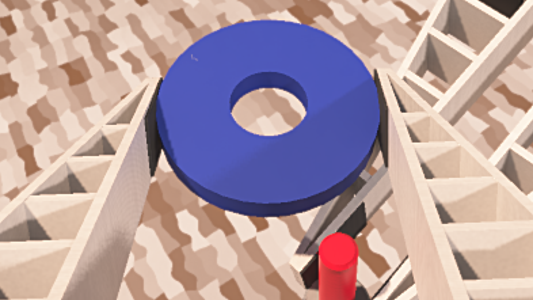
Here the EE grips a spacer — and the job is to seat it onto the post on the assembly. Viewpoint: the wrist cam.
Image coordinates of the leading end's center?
(268, 118)
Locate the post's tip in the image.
(338, 249)
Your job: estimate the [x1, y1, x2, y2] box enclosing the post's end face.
[322, 234, 354, 265]
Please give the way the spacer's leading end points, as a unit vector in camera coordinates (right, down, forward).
[-0.03, 0.67, 0.74]
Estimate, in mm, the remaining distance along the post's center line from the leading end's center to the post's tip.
3.3 mm
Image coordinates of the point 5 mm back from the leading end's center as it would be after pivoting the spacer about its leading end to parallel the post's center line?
(267, 105)
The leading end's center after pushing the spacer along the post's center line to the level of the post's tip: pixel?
(269, 127)
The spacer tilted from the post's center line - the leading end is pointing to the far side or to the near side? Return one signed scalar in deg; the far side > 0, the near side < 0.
0.0
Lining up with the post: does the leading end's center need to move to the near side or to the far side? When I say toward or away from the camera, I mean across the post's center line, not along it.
near side
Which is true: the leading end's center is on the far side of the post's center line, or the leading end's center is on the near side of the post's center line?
far side
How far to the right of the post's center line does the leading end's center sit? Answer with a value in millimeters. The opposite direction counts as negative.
-13.2
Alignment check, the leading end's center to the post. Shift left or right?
right
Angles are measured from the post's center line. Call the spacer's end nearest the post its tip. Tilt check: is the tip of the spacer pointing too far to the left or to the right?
left
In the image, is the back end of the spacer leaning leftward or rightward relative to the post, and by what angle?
Rightward, 3.0°
